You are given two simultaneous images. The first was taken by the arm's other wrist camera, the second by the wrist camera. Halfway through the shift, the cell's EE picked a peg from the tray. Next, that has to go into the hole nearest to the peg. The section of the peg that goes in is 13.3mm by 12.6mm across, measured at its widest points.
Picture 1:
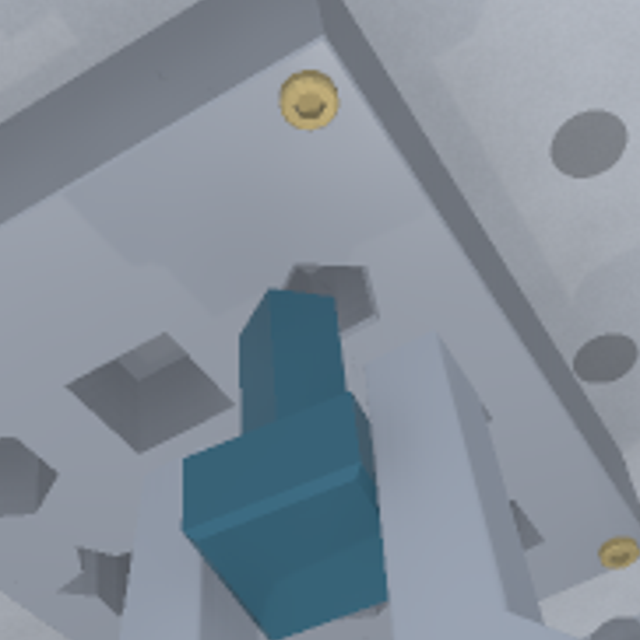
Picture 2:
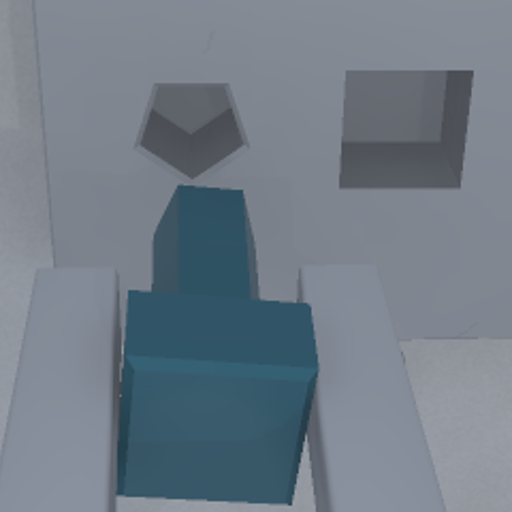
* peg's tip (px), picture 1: (293, 329)
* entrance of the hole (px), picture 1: (325, 305)
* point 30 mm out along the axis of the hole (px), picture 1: (352, 464)
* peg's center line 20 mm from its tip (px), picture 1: (302, 431)
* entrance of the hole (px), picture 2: (192, 131)
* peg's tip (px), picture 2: (206, 225)
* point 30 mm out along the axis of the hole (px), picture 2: (196, 236)
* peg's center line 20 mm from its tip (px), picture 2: (209, 317)
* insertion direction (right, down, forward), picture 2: [-0.09, -0.56, 0.82]
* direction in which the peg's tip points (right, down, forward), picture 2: [-0.07, -0.64, 0.77]
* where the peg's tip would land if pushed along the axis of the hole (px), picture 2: (203, 185)
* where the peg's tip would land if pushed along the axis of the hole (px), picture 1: (285, 271)

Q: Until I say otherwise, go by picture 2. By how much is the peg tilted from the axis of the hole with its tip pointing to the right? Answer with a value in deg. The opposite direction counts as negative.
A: +1

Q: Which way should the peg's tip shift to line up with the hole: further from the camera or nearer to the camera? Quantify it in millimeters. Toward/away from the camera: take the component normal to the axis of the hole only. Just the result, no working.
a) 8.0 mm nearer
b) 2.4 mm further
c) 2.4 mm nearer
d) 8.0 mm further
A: a

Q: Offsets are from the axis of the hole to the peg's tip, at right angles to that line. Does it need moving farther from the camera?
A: No.

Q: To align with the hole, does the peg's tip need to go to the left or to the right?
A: left

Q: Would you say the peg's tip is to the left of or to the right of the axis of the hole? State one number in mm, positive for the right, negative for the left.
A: +1.2

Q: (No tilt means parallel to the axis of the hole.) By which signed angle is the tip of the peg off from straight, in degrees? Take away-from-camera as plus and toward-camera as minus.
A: -6°

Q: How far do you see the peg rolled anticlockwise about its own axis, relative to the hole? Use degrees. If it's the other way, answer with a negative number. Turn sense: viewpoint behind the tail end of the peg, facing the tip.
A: -6
